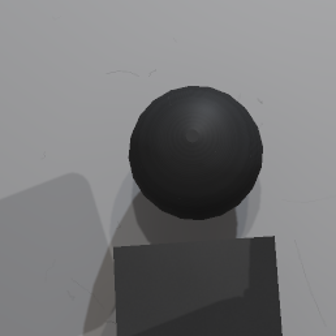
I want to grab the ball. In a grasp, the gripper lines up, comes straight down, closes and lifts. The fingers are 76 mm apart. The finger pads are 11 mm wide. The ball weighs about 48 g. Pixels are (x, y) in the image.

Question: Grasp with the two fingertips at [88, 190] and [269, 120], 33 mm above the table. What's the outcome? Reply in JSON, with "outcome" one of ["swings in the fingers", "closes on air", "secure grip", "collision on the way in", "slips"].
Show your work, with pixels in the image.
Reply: Way in: clear.
The fingers overlap it by 20 mm from their tips.
Width at the pads: 51 mm
Once gripped, the pads press on it about 15° from head-on.
Weight: about 48 g
Center of mass: [196, 153], 0 mm horizontally from the middle of where it's gripped
The pads can hold that.
Answer: {"outcome": "secure grip"}
